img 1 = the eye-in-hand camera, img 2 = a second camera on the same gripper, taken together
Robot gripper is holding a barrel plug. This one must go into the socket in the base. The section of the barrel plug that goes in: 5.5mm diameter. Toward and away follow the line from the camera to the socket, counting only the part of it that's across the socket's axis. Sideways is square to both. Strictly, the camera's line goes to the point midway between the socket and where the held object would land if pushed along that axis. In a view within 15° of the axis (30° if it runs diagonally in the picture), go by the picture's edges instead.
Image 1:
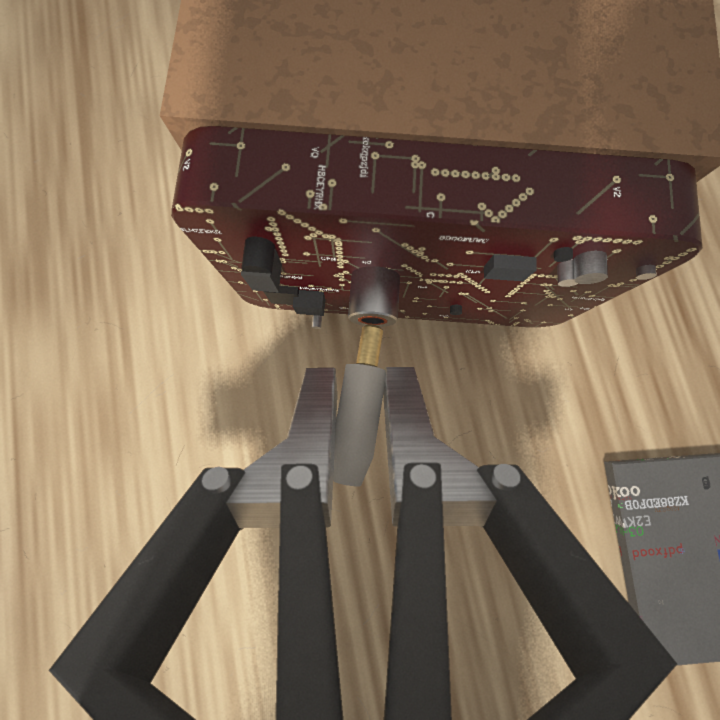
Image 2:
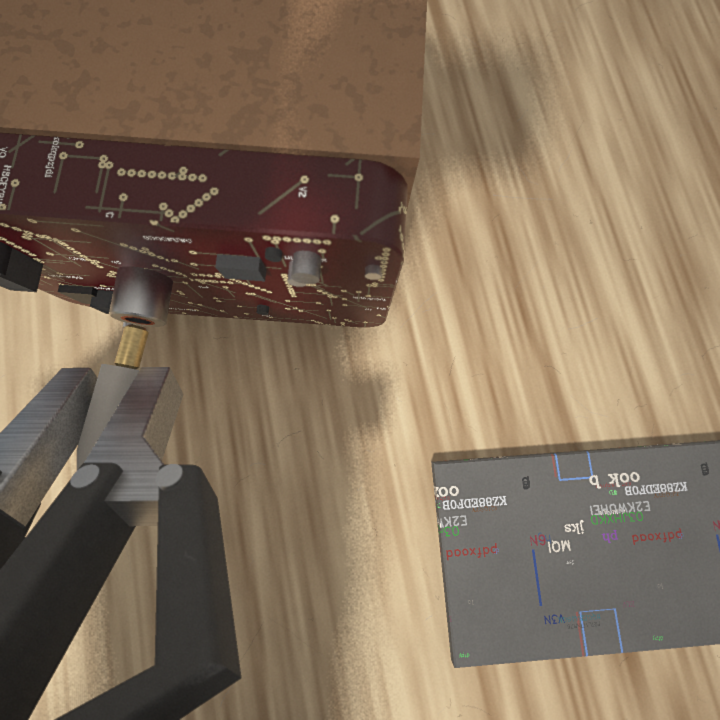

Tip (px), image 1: (373, 326)
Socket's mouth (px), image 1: (372, 320)
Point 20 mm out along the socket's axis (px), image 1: (367, 398)
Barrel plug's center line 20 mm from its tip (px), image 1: (360, 404)
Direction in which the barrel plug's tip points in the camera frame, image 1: [0.16, -0.97, 0.17]
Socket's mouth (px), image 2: (138, 320)
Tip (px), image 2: (137, 326)
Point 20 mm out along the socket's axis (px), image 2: (124, 398)
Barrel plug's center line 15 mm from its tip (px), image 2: (121, 384)
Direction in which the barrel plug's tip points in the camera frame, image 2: [0.16, -0.97, 0.17]
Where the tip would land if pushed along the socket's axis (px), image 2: (138, 320)
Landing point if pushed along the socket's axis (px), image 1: (373, 320)
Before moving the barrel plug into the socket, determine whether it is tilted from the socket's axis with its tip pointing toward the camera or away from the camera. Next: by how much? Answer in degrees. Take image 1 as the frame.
0 degrees
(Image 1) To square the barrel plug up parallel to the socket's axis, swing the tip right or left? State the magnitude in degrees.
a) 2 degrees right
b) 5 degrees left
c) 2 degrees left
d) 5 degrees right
b
